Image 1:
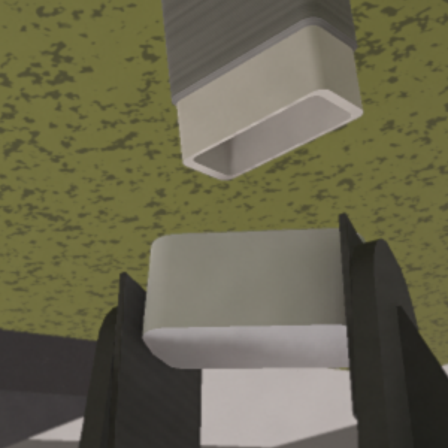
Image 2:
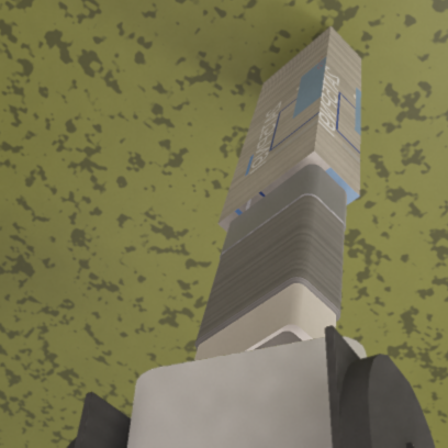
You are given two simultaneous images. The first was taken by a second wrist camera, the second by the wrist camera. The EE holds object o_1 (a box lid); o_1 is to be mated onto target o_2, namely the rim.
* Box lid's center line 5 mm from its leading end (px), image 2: (257,426)

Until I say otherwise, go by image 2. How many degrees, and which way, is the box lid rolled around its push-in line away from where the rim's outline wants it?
31° clockwise.

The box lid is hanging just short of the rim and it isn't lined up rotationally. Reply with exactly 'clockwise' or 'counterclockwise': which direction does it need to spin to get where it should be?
counterclockwise
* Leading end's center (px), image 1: (260,256)
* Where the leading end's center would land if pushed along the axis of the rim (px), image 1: (251,179)
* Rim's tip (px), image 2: (257,376)

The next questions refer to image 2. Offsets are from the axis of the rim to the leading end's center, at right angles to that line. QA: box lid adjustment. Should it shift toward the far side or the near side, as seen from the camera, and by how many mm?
Far side, 11 mm
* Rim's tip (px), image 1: (269,138)
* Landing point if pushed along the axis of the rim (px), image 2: (267,320)
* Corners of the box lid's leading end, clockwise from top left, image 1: (145,233), (364,225), (368,277), (171,282)

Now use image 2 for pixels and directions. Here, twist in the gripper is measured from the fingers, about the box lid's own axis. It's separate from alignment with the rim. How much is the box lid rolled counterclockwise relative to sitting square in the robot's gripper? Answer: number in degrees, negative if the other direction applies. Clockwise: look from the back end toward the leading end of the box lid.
-15

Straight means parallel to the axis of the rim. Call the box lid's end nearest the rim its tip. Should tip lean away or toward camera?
away

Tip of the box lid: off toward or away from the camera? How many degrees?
Toward, 5°
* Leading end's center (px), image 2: (255,386)
